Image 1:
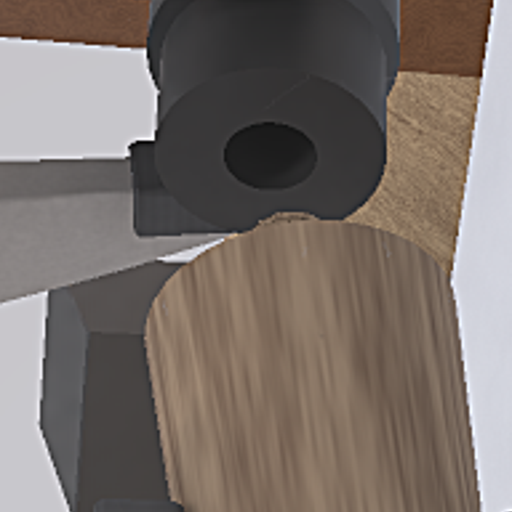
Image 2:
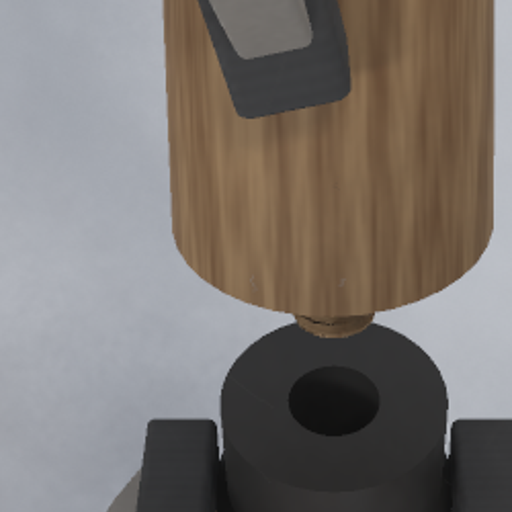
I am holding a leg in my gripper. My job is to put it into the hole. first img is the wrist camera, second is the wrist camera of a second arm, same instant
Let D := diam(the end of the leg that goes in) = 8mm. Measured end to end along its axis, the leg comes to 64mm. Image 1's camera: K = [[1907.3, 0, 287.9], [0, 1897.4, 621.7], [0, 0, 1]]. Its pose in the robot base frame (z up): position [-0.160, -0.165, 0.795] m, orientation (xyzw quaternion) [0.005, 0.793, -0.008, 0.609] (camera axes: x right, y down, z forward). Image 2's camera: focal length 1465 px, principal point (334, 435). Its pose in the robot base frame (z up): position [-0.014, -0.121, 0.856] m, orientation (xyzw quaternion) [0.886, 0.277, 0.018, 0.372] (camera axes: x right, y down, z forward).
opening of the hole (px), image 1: (270, 157)
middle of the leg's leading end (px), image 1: (288, 238)
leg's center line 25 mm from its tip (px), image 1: (318, 448)
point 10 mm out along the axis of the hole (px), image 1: (268, 233)
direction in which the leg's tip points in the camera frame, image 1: [-0.10, -0.85, 0.52]
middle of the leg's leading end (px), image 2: (334, 313)
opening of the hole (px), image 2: (334, 400)
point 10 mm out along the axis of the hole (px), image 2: (334, 331)
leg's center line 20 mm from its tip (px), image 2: (331, 130)
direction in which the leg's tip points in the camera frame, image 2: [0.01, 0.72, 0.70]
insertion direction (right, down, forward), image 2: [0.00, 0.63, 0.78]
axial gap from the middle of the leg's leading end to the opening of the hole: 10.5 mm
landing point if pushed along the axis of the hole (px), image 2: (334, 385)
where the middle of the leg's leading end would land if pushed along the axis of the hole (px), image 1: (290, 158)

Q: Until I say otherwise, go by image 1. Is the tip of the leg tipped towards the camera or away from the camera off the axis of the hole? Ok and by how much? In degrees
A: away, 1 degree

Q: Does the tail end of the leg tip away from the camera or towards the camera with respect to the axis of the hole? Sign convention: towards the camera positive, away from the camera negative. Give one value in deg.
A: 1

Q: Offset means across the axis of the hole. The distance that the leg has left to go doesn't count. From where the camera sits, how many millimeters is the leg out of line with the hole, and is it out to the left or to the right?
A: 1.9 mm, to the right

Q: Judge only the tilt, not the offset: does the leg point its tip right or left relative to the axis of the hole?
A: left

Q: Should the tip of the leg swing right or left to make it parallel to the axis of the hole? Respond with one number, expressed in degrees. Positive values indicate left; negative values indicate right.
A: -7
